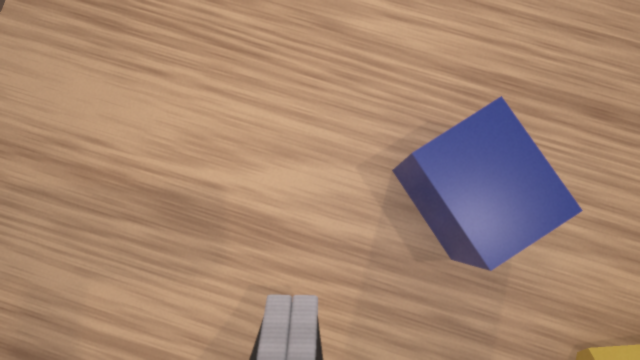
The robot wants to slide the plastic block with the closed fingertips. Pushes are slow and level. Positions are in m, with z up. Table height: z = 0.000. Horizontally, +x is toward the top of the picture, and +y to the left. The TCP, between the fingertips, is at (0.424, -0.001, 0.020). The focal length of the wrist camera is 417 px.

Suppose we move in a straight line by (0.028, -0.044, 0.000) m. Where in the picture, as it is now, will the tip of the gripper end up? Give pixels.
(448, 204)

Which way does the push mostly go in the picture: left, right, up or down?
right

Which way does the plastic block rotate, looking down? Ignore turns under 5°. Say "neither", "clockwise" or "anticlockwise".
neither

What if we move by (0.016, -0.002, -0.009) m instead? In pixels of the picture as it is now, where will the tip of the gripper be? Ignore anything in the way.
(302, 246)

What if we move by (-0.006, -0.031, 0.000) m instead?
(405, 326)

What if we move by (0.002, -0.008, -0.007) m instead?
(321, 293)
